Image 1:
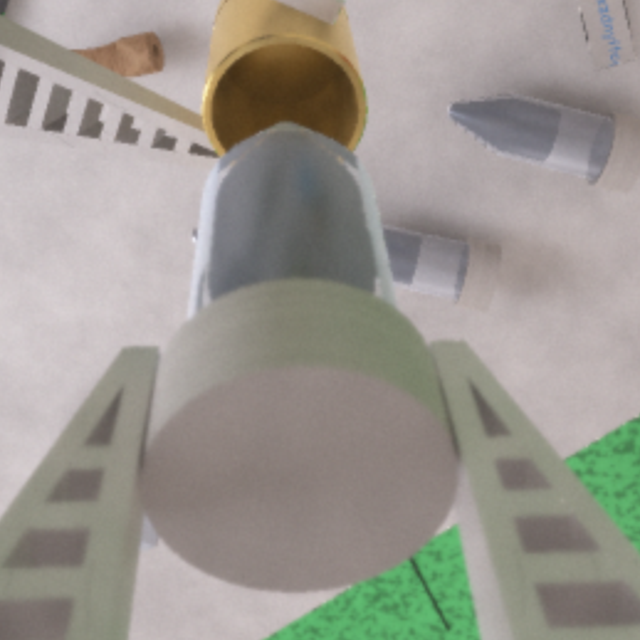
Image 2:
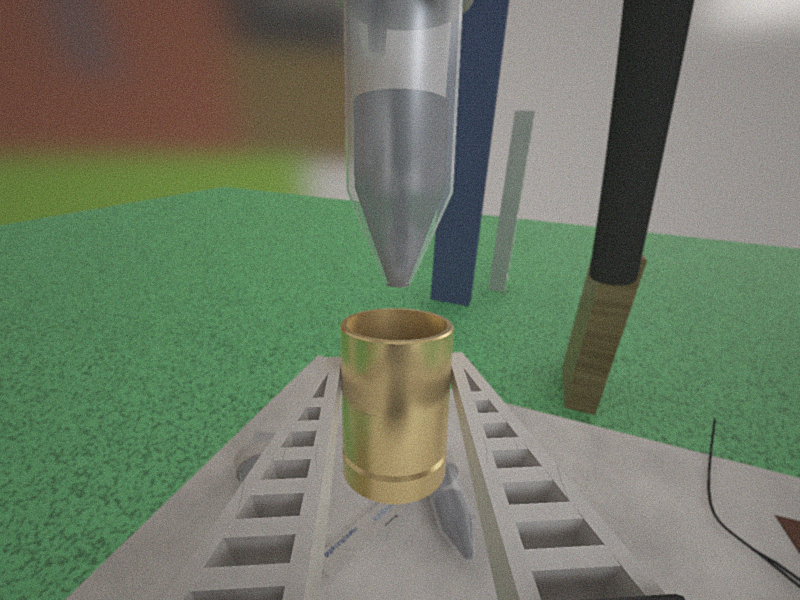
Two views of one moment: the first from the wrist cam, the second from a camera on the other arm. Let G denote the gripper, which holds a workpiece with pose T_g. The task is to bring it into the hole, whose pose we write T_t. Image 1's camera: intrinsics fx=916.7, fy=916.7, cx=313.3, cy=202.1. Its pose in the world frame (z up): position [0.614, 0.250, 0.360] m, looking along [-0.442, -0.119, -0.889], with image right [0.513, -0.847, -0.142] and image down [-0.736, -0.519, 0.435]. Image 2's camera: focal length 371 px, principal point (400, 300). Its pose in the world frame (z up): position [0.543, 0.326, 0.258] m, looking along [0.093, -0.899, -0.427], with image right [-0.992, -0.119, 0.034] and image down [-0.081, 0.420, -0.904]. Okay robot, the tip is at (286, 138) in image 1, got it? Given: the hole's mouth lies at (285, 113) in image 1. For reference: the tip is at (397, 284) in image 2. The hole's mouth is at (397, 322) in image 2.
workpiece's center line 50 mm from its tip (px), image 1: (294, 326)
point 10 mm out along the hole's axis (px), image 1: (286, 139)
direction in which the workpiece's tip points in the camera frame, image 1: [-0.04, -0.50, 0.86]
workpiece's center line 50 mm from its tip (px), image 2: (402, 59)
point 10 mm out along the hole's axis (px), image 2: (397, 284)
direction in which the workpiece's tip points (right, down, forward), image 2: [-0.02, 0.97, 0.24]
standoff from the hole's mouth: 10 mm
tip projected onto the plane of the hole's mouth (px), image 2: (397, 322)
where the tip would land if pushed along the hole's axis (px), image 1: (285, 113)
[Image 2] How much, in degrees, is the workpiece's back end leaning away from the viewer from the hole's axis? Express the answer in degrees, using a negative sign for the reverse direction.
0
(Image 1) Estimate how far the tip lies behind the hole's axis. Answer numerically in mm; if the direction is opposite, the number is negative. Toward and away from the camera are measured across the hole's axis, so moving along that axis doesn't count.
0
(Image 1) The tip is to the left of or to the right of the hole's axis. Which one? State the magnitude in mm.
0 mm
